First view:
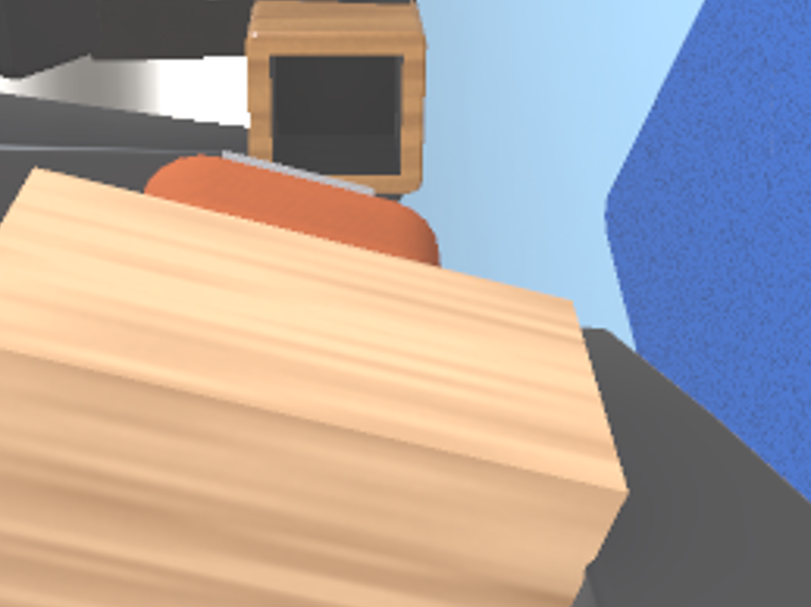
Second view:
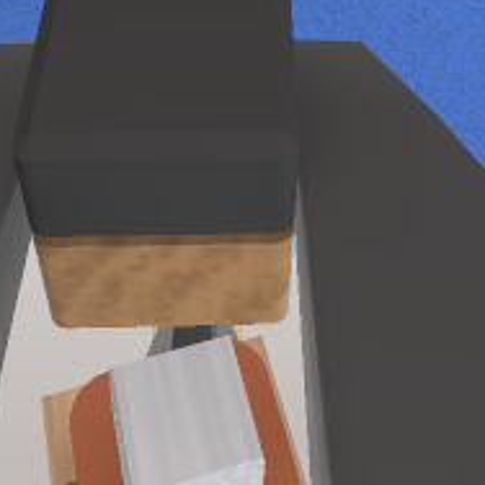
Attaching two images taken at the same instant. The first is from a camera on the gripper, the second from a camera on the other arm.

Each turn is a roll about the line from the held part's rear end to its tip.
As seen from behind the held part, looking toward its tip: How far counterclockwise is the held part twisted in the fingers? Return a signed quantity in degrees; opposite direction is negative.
-15
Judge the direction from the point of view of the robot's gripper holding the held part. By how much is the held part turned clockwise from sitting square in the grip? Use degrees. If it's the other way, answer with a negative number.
15
